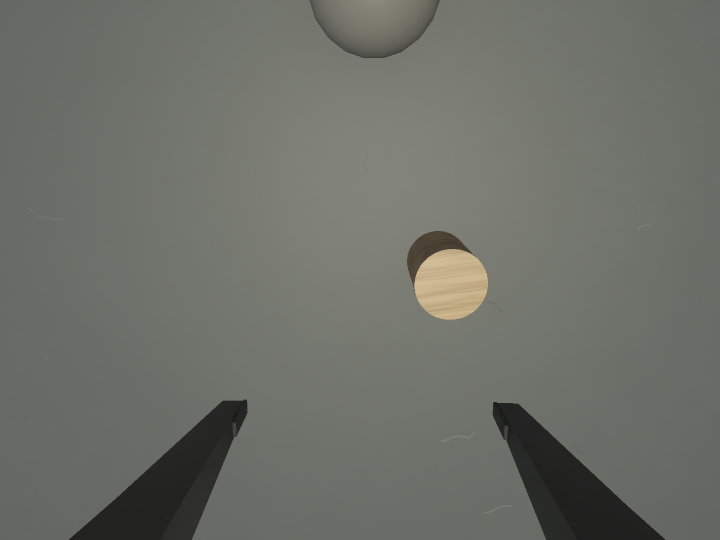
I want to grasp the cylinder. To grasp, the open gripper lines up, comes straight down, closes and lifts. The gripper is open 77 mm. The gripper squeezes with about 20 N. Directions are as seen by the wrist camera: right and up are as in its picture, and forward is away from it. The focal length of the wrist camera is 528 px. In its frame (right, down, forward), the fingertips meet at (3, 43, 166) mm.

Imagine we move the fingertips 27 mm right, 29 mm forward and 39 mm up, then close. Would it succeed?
Yes

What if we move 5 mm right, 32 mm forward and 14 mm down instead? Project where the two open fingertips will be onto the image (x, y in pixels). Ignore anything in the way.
(279, 420) and (485, 422)

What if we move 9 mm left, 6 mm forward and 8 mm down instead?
(224, 425) and (460, 427)
